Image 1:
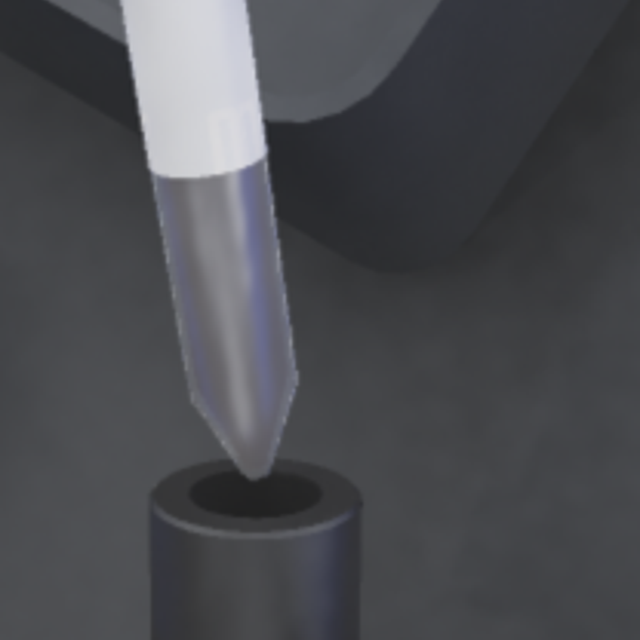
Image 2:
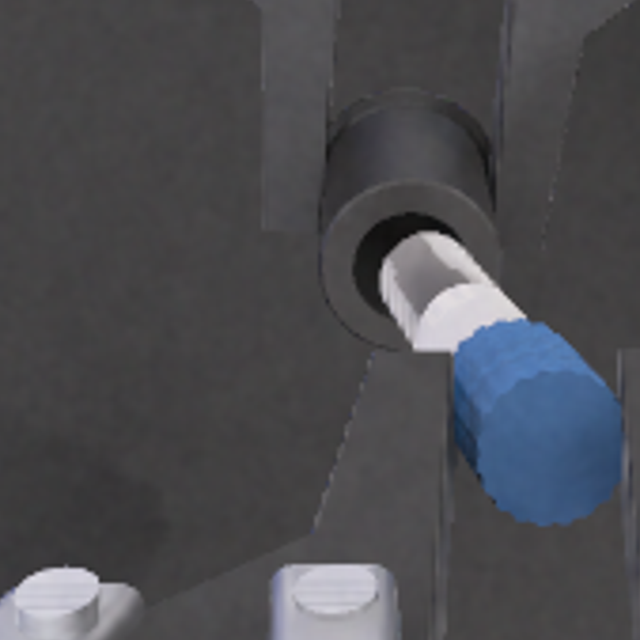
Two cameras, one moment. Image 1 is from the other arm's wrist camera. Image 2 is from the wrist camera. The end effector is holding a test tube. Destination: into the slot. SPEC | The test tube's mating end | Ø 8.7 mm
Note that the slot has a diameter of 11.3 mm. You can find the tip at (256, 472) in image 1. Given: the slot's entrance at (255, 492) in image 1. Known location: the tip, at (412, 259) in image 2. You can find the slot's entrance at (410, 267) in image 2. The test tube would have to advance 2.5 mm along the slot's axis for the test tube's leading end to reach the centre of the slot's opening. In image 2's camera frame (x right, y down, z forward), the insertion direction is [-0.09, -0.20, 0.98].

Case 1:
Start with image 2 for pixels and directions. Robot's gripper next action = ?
Swing the test tube's rear end 9 degrees left and 6 degrees farther from the camera, pivoting on its tip. Move the test tube 1.7 mm farther from the camera. Then push it straight in.
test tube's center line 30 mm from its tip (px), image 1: (202, 122)
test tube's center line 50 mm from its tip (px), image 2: (535, 423)
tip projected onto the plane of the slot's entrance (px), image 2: (411, 250)
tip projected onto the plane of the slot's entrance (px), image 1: (256, 500)
